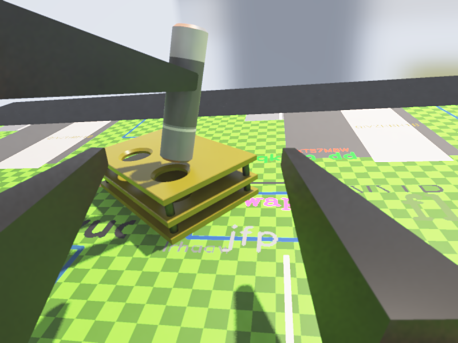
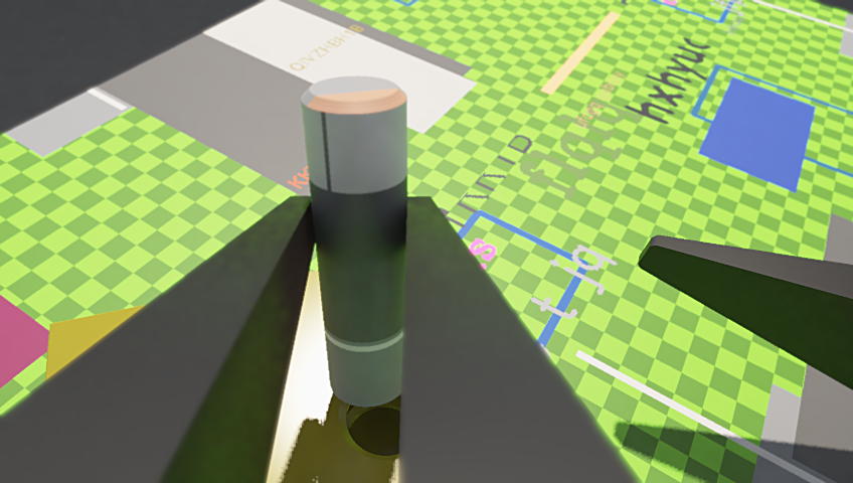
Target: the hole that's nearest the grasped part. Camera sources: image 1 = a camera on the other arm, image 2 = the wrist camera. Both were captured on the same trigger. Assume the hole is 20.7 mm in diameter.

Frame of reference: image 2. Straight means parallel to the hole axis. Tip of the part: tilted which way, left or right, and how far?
5° to the right
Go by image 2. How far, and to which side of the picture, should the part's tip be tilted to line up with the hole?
5° to the left
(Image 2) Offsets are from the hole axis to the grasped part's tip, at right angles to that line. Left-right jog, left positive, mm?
-4.9 mm
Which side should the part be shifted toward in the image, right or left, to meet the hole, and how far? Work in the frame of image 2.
Right, 4.9 mm
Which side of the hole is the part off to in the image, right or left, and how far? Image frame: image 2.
Left, 4.9 mm
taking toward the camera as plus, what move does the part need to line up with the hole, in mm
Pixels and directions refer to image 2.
+5.6 mm
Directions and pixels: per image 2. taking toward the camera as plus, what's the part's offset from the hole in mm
-5.6 mm
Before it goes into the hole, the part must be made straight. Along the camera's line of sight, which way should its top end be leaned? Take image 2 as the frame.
Toward the camera
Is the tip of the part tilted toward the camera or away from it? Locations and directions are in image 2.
toward
